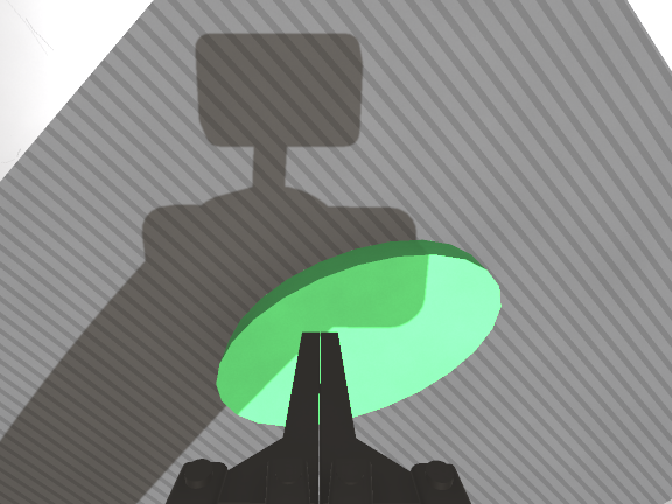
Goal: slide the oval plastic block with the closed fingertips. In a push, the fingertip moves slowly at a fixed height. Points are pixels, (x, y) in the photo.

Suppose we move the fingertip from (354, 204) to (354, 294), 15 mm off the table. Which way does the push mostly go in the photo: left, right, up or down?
down

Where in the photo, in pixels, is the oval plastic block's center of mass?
(352, 334)

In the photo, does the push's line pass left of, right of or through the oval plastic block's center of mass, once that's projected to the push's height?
Through it

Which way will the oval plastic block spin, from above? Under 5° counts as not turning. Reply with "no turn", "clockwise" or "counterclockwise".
no turn
